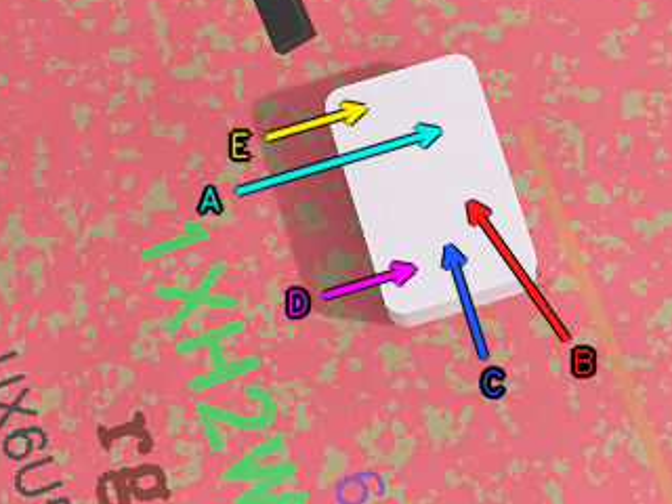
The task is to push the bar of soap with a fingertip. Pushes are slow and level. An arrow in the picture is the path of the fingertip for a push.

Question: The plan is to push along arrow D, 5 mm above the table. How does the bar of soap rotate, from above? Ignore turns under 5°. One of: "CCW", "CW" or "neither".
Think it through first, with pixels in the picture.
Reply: The push goes from (326, 295) to (411, 269).
In the picture, it goes mostly right.
The center of mass is at (431, 191). Projected to the push's height, it's at (432, 196).
The push's line passes below the center of mass.
Pushing right, below the center of mass, turns it counterclockwise.
Answer: CCW
